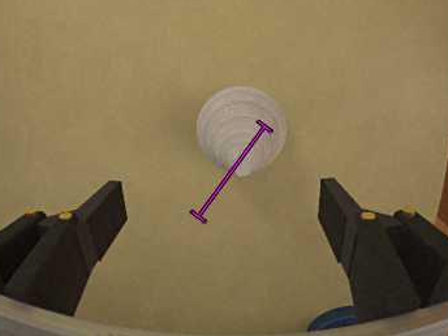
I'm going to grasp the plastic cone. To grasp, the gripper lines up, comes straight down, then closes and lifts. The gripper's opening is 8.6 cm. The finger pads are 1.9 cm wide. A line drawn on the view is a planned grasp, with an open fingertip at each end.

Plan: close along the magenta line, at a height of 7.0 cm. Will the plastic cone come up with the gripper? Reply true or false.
true
